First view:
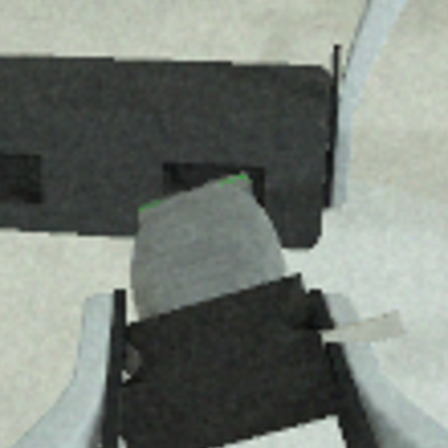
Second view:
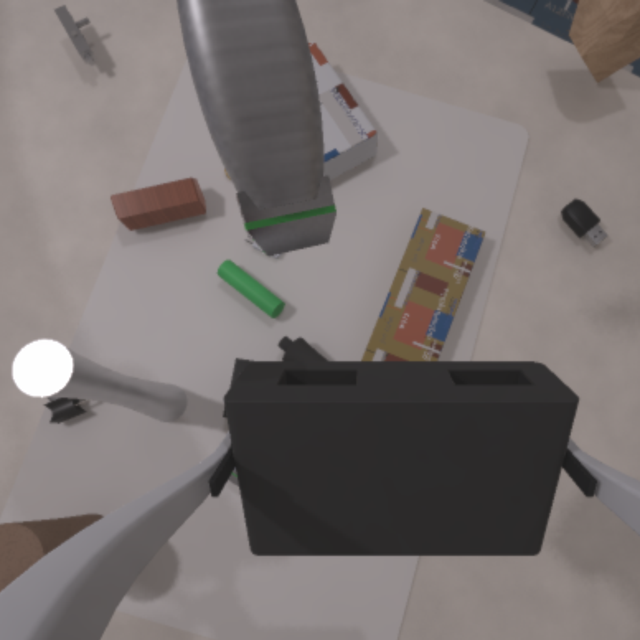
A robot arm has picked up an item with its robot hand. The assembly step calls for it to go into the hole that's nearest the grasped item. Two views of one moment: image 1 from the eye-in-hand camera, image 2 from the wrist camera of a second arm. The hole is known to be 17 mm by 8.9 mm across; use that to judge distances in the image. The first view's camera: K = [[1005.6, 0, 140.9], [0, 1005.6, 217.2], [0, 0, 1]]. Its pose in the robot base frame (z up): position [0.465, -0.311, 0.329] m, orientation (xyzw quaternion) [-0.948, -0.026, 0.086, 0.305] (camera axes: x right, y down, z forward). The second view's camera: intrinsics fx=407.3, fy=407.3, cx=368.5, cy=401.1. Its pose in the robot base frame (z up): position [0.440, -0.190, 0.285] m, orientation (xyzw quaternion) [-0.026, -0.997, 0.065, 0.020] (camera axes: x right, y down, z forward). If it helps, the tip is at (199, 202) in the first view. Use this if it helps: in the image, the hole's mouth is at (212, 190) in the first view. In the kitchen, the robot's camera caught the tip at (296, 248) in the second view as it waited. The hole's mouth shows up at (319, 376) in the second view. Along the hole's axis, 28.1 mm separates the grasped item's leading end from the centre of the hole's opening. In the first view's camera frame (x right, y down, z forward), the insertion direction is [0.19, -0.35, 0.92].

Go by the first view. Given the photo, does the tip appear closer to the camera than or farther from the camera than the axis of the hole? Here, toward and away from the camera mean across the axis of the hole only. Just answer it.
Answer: Closer
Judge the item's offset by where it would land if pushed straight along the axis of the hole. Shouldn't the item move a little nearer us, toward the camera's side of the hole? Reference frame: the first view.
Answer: No
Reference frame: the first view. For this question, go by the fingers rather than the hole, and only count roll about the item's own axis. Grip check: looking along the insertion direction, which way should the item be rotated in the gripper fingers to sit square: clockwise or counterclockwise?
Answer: Clockwise
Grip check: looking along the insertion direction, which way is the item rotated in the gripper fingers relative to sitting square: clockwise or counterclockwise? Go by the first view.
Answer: Counterclockwise
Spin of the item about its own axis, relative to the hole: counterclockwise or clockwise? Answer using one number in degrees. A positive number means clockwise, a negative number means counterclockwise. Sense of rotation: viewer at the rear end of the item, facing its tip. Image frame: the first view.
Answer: -18.2
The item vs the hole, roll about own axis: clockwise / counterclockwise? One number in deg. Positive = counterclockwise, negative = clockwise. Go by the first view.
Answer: 18.2
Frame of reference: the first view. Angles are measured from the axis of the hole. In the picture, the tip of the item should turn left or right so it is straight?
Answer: right
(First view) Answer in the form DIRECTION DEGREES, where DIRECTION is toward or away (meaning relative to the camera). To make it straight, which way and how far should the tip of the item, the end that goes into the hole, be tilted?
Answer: toward 3.5
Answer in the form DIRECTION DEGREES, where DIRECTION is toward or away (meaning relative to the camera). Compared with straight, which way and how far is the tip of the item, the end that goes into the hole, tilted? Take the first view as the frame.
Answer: away 3.5
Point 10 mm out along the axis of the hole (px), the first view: (204, 210)
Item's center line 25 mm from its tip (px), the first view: (208, 275)
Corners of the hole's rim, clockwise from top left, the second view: (285, 369), (357, 369), (355, 384), (277, 384)
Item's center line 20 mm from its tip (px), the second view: (264, 116)
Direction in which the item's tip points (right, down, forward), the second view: [0.18, 0.88, 0.44]
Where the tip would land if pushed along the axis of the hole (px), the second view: (307, 391)
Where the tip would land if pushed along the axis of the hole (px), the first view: (223, 145)
